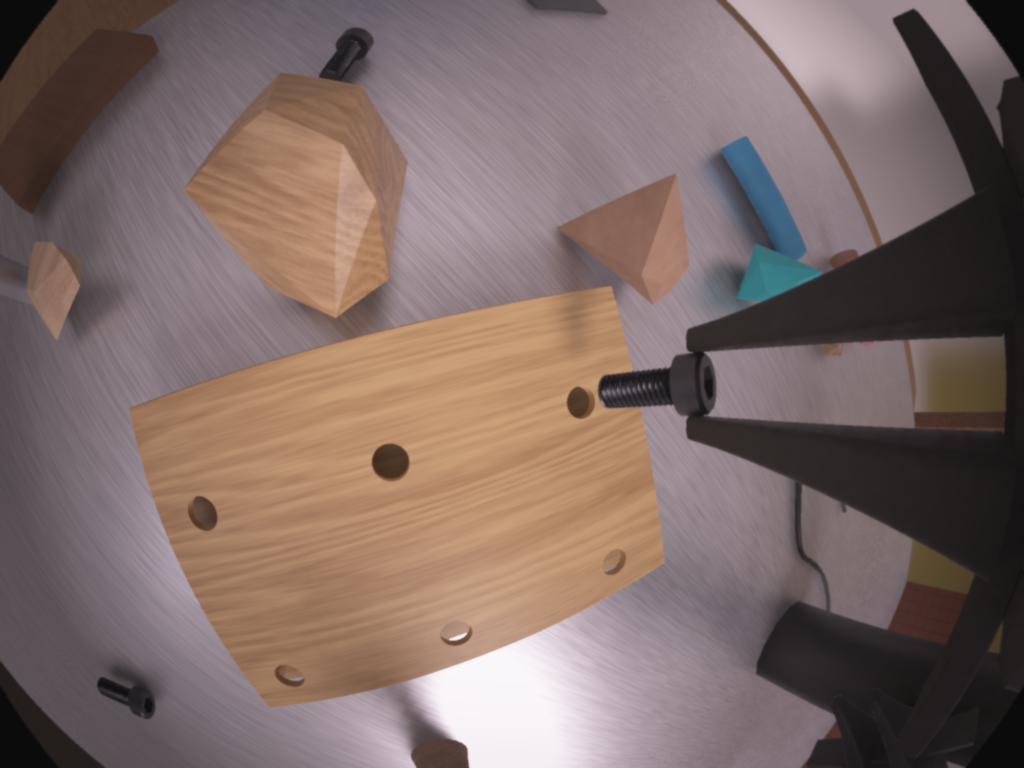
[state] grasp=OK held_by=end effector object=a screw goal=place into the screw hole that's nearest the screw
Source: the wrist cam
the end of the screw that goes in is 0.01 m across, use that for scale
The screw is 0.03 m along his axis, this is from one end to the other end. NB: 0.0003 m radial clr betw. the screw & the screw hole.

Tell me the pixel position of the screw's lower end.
(606, 391)
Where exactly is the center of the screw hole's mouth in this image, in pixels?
(581, 402)
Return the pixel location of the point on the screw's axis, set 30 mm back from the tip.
(707, 383)
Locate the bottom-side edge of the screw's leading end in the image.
(607, 408)
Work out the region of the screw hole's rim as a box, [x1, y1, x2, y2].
[566, 385, 594, 418]
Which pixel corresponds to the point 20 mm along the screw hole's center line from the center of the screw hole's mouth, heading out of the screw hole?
(619, 403)
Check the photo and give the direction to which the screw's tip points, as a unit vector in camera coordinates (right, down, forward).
[-0.67, 0.08, 0.74]
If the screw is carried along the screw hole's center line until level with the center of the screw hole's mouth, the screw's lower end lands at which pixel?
(581, 392)
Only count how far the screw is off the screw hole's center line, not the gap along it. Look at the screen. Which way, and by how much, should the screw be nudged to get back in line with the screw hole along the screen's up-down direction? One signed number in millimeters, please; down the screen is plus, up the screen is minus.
+3 mm
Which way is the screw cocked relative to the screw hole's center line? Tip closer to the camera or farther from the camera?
closer
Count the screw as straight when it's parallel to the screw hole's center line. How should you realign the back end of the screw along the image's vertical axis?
Tilt it down
